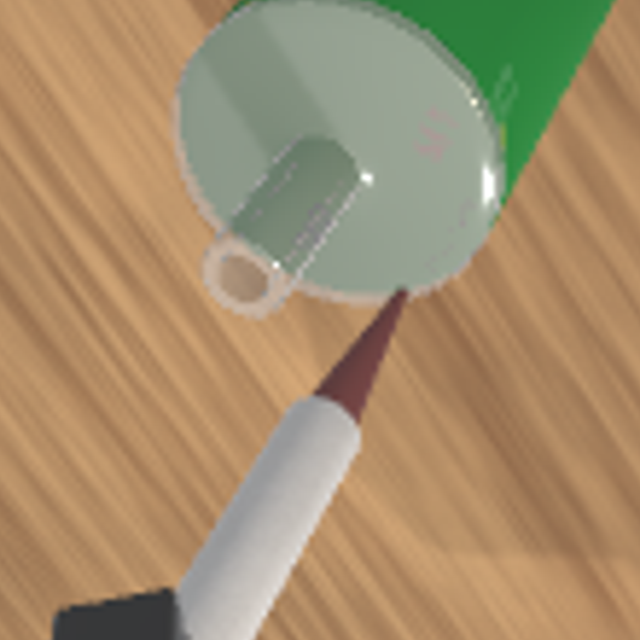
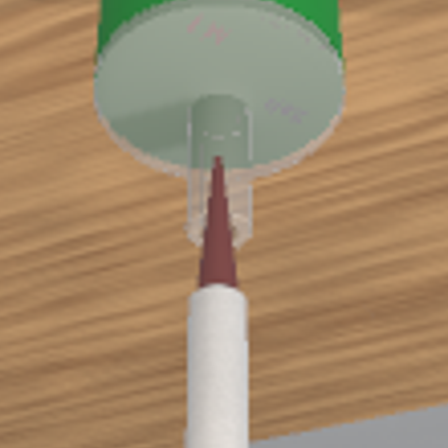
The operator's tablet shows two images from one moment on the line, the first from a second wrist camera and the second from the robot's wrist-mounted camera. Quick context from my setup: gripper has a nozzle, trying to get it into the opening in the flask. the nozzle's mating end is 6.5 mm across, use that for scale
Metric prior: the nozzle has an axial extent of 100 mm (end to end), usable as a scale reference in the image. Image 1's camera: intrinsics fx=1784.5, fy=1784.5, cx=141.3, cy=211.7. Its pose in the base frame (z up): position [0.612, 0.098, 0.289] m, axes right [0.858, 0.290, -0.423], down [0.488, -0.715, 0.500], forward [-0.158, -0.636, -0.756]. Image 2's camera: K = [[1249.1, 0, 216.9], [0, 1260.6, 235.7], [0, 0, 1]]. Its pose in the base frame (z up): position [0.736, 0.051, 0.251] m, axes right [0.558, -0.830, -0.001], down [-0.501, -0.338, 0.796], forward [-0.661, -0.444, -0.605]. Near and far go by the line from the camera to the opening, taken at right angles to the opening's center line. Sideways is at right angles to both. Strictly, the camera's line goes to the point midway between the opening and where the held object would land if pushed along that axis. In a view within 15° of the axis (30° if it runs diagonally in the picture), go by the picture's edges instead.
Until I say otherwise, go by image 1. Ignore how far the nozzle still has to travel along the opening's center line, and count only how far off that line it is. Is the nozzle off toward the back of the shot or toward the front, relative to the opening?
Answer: Toward the front

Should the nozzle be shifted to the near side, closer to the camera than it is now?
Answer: No

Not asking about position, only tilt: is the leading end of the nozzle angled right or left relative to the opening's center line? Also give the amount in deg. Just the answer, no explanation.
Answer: 0.0 deg
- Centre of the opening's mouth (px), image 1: (242, 279)
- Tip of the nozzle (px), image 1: (403, 291)
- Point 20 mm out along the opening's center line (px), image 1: (177, 369)
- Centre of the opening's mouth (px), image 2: (219, 232)
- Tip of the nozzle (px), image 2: (217, 158)
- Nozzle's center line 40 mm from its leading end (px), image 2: (217, 375)
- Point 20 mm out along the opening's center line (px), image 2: (219, 329)
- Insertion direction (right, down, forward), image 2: [0.00, -0.80, 0.60]
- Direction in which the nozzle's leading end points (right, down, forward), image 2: [0.00, -0.80, 0.60]
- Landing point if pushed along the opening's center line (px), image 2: (217, 148)
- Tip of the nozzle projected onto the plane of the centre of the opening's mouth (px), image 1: (408, 282)
